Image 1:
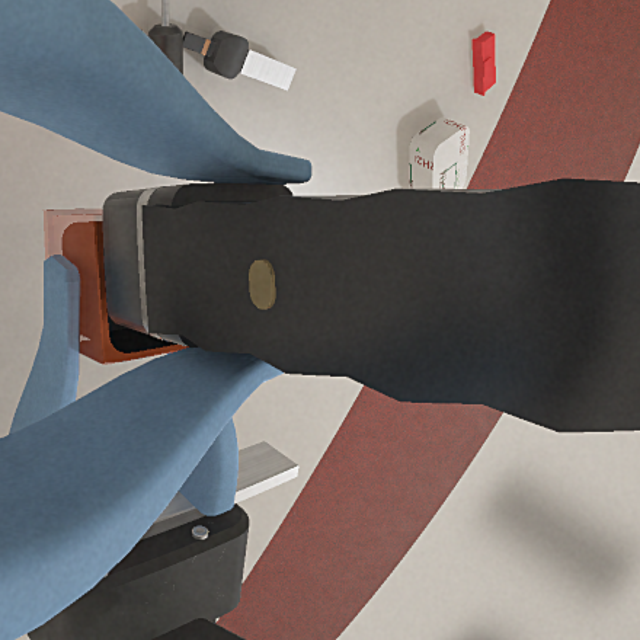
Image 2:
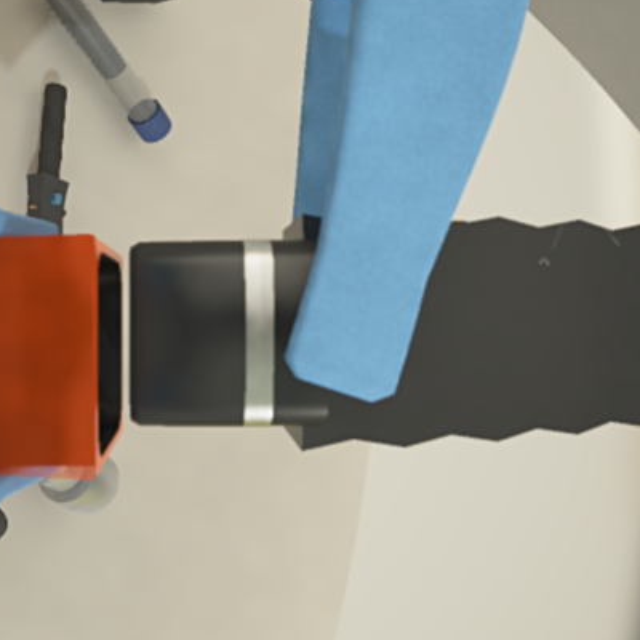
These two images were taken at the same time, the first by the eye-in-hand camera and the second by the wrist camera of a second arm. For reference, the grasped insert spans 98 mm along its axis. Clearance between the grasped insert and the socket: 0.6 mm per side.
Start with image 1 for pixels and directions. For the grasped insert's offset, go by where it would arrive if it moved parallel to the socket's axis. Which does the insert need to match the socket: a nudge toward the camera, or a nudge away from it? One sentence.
It needs a nudge away from the camera.
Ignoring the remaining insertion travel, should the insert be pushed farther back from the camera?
Yes.
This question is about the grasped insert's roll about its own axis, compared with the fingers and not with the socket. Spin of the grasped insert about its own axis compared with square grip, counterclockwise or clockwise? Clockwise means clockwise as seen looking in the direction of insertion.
Counterclockwise
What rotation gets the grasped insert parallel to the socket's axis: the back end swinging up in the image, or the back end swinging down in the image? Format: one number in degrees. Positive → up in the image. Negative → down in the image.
0
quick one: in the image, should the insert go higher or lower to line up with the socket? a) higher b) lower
b
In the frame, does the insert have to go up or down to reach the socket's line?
It has to go down in the frame.
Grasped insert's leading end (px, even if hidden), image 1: (159, 255)
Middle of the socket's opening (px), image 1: (163, 283)
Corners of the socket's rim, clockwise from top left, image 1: (102, 221), (212, 217), (218, 336), (110, 356)
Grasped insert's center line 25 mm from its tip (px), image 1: (230, 261)
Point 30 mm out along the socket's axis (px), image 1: (249, 296)
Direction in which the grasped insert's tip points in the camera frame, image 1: [-0.70, 0.03, 0.71]
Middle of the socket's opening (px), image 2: (111, 350)
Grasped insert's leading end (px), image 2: (137, 331)
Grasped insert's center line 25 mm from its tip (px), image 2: (292, 330)
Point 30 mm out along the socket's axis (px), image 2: (310, 350)
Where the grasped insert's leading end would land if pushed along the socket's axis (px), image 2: (117, 331)
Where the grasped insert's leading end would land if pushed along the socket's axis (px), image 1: (151, 255)
